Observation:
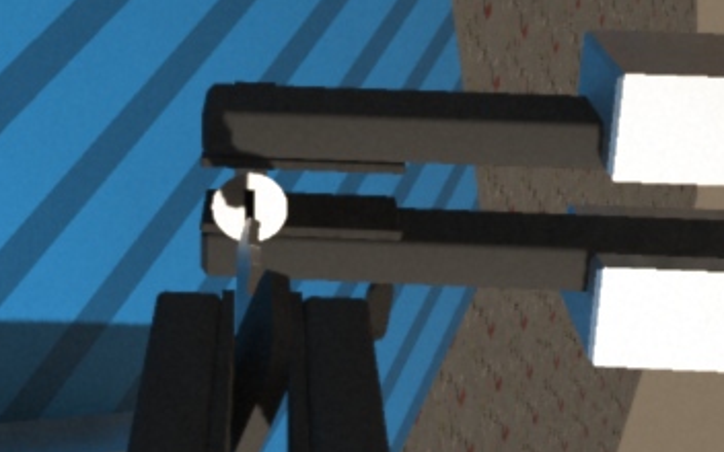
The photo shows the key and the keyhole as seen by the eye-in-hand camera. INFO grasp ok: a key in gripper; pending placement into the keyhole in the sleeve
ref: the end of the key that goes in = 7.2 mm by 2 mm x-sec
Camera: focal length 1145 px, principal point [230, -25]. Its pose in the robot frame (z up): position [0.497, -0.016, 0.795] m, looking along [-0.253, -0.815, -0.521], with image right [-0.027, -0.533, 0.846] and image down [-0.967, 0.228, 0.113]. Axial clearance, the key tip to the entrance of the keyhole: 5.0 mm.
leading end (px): [248, 227]
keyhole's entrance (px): [249, 207]
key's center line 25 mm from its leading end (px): [249, 311]
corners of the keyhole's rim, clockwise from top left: [243, 188], [256, 188], [255, 226], [243, 226]
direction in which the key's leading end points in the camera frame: [0.01, -0.31, 0.95]
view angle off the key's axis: 30.7 degrees
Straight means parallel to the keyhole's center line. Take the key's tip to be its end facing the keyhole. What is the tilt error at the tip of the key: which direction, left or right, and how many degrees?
Left, 1.9°
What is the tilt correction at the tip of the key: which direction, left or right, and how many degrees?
Right, 1.9°
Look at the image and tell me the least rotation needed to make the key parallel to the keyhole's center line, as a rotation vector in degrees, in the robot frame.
[-2, 2, -3]
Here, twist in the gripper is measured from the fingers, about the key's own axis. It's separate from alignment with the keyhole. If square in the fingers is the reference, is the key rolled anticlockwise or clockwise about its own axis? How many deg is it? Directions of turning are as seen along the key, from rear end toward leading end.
18.9 degrees clockwise
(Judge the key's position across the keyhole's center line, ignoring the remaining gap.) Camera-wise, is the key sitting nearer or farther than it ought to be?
farther
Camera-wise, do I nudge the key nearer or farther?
nearer
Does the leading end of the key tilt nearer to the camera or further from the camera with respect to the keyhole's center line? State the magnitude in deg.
3.5 degrees nearer
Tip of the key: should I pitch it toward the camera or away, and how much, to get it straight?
Away, 3.5°
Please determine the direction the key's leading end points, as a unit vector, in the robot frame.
[0.06, -0.85, -0.52]
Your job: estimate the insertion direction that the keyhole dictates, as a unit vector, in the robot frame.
[0.00, -0.87, -0.50]
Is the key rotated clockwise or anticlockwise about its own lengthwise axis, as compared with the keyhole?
clockwise
